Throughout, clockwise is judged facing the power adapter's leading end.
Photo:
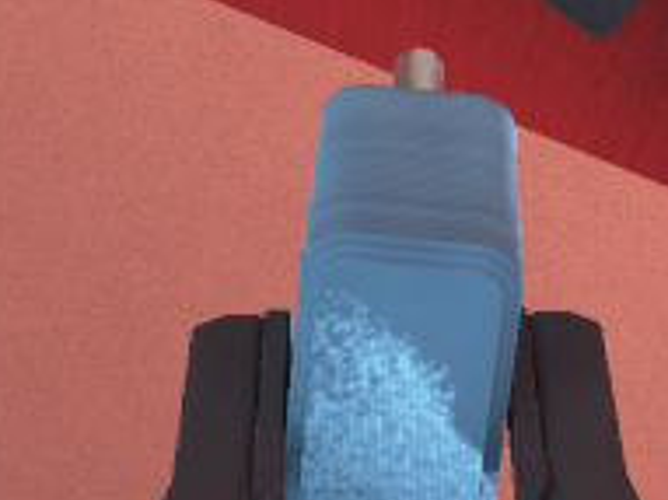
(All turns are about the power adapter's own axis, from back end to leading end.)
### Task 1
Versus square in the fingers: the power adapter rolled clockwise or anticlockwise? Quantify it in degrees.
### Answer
Anticlockwise, 6 deg
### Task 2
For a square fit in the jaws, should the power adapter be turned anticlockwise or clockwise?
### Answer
Clockwise
